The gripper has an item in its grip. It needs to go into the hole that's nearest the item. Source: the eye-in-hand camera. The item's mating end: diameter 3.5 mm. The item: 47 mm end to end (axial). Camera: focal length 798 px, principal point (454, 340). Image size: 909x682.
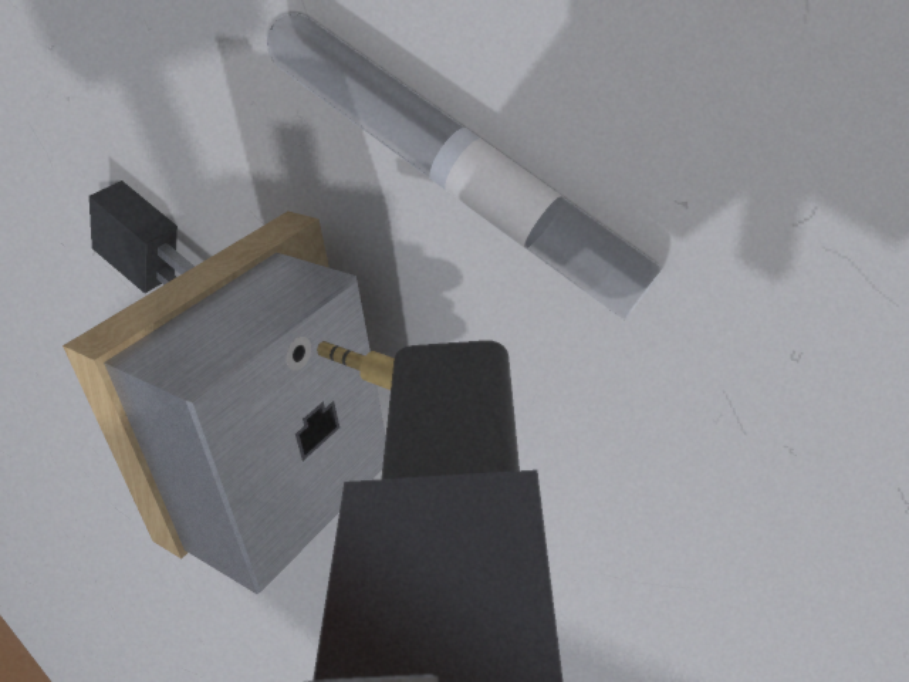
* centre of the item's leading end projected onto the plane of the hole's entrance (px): (294, 338)
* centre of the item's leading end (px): (320, 347)
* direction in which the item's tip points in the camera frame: [-0.83, -0.27, 0.49]
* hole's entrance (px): (298, 353)
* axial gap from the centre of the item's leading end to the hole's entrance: 8.0 mm

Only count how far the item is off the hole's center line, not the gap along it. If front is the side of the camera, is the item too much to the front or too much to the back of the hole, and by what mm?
Too much to the front, 3.3 mm.
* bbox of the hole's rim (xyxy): [292, 344, 305, 362]
